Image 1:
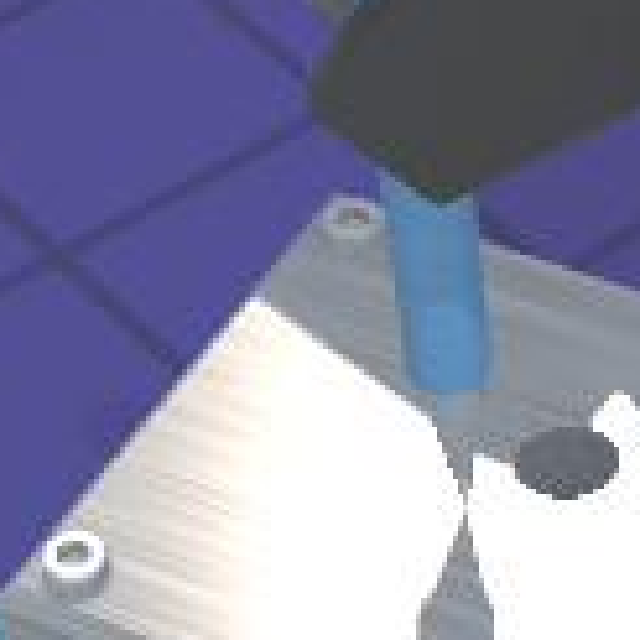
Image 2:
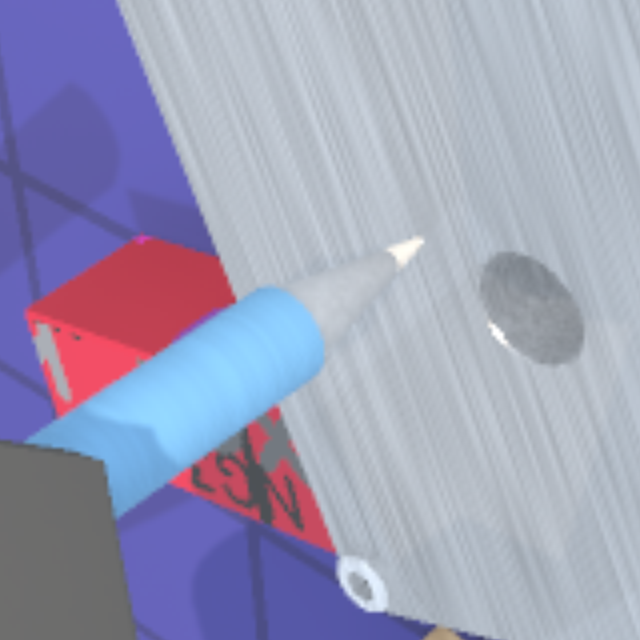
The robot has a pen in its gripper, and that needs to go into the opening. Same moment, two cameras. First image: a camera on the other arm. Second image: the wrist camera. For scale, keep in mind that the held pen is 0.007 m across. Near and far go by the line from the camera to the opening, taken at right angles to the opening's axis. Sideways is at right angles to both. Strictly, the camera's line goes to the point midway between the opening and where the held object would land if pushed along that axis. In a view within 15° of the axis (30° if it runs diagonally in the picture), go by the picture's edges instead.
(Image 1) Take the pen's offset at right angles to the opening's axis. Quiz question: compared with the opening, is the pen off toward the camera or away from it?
Toward it
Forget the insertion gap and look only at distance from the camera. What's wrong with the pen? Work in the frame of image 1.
Too close to the camera.
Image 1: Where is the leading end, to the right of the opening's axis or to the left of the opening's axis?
Left
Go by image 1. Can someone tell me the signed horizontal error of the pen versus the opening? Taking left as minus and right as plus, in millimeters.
-8.8 mm
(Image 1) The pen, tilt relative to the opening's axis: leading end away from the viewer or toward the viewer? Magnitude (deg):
4° toward
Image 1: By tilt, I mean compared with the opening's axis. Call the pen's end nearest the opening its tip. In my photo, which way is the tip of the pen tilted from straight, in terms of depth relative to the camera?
Toward the camera
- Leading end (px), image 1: (466, 503)
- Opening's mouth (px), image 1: (566, 460)
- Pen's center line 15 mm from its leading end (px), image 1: (448, 361)
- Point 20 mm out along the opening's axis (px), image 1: (553, 280)
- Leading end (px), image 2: (419, 241)
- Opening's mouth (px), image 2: (529, 311)
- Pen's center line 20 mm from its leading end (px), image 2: (228, 372)
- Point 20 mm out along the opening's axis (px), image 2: (335, 465)
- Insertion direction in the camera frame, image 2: [0.67, -0.47, 0.57]
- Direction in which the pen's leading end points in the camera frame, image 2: [0.65, -0.42, 0.63]
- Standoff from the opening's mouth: 0.2 mm
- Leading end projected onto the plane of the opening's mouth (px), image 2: (421, 239)
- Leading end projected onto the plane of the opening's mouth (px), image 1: (466, 504)
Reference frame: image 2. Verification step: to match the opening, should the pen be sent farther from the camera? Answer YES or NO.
NO
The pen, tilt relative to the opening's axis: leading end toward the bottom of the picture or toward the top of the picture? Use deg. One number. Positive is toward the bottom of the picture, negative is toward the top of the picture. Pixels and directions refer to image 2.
1
